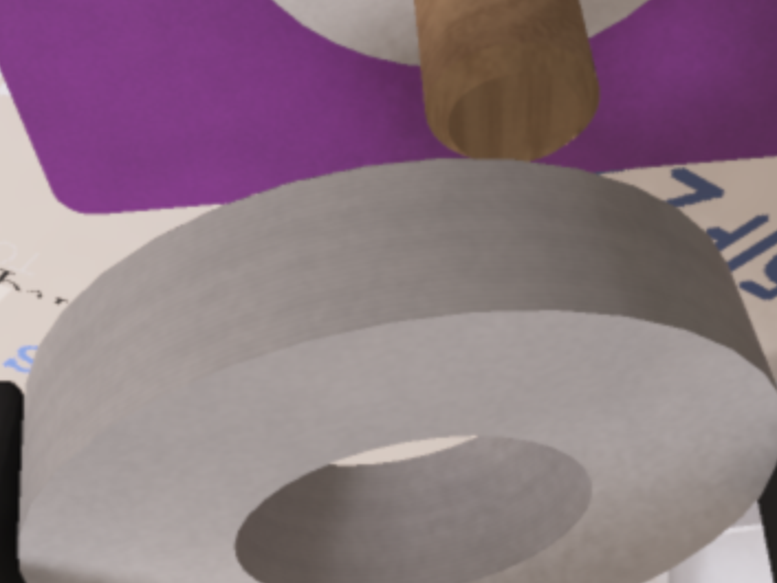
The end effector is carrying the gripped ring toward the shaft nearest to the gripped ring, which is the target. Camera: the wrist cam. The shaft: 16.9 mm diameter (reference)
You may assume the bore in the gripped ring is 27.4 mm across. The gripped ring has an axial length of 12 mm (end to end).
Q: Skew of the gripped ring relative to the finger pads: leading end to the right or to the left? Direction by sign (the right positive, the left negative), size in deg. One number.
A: -9
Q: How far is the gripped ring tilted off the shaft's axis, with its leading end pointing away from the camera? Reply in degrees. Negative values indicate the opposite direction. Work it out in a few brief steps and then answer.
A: If it were straight, the gripped ring would be seen about 60° from end-on
It's seen about 61° from end-on
Its rear end leans 61 - 60 = 1° further from the camera, so its leading end points nearer to the camera
Answer: -1
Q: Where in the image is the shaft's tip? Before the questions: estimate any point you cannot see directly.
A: (515, 120)
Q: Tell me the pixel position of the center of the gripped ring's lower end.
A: (391, 384)
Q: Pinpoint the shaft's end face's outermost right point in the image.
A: (582, 113)
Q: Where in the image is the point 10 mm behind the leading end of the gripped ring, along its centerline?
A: (411, 498)
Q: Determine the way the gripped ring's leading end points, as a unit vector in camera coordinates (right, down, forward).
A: [-0.17, -0.74, 0.66]
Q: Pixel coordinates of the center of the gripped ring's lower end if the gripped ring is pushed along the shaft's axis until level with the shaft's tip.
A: (375, 143)
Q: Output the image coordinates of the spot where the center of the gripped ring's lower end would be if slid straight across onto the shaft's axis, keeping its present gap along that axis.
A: (555, 360)
